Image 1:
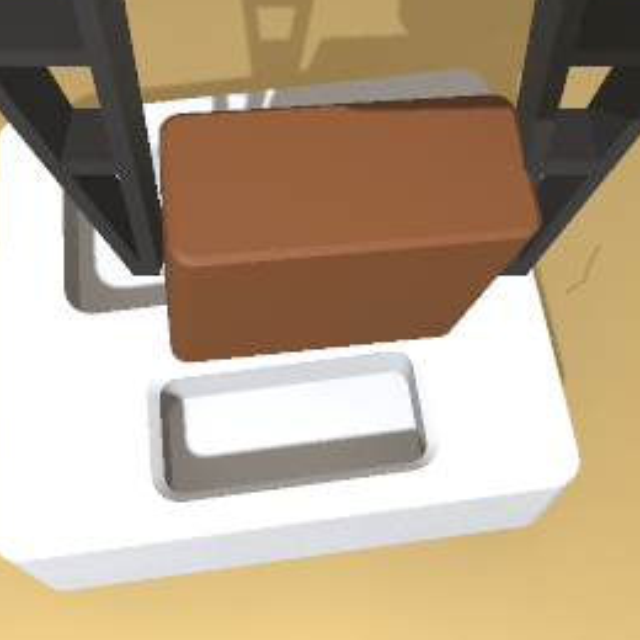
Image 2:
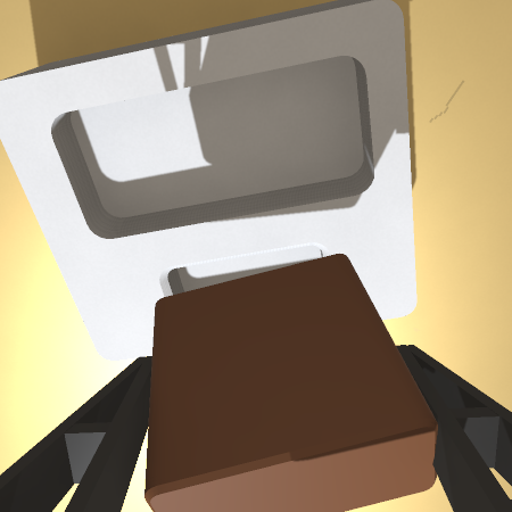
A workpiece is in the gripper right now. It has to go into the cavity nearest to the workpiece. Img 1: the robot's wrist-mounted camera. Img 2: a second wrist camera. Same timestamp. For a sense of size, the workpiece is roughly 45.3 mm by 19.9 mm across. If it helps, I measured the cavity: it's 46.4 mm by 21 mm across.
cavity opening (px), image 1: (291, 415)
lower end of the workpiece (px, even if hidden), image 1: (308, 291)
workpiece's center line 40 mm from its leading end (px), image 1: (346, 190)
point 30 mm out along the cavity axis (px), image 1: (284, 356)
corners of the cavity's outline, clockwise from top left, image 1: (156, 376), (410, 344), (431, 456), (163, 493)
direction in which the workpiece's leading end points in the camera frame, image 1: [-0.14, 0.38, 0.92]
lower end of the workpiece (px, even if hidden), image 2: (258, 305)
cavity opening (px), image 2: (248, 290)
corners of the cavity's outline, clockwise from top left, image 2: (163, 273), (322, 246), (331, 306), (182, 330)
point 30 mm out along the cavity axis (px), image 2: (247, 360)
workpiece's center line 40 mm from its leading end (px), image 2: (293, 462)
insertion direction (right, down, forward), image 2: [0.00, -0.47, 0.89]
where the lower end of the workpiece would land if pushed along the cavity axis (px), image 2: (257, 252)
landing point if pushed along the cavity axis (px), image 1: (311, 348)
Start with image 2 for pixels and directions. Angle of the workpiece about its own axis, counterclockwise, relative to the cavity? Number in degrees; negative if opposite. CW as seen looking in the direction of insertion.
1
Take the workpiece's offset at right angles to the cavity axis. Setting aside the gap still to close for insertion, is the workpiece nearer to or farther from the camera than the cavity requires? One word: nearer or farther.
nearer
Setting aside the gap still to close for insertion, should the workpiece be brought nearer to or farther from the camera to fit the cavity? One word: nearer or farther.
farther
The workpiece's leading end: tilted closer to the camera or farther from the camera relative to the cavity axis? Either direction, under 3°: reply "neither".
closer
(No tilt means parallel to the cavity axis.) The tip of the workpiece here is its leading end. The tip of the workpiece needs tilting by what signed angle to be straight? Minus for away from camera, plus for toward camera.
-5°
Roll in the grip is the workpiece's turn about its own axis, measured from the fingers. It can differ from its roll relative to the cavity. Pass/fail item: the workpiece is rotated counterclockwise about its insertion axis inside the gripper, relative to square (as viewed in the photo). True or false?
True
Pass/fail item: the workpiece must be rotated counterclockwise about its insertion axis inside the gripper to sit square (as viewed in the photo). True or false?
False
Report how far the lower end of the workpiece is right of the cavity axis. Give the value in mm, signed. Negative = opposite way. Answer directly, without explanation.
3
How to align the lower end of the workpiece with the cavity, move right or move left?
left
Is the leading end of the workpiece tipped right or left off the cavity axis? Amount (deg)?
left, 8°
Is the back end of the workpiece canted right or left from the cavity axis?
right
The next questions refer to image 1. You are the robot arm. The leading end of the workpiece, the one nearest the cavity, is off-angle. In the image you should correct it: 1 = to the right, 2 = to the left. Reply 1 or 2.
1
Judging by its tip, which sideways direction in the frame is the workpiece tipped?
Left
